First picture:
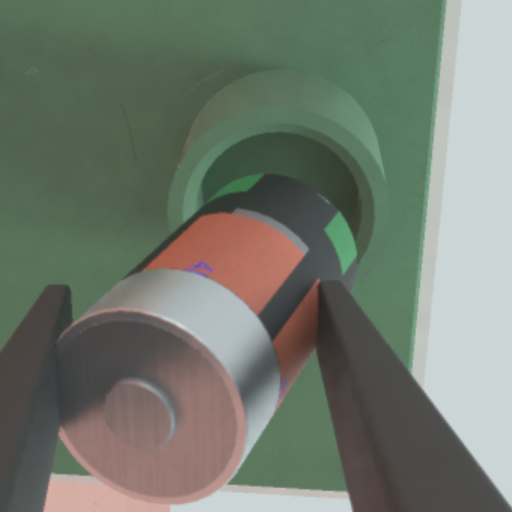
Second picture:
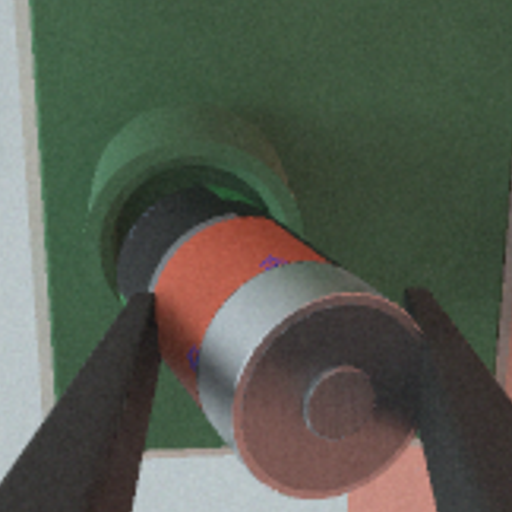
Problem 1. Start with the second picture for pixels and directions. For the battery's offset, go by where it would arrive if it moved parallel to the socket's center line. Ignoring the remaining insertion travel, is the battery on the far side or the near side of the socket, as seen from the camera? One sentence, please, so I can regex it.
It is on the near side.
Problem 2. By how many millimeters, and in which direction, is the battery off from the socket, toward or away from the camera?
1.5 mm toward the camera
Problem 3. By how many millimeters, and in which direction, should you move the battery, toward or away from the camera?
1.5 mm away from the camera
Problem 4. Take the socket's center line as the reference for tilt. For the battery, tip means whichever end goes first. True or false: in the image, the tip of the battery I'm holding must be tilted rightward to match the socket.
True
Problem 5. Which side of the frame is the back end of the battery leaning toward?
Right
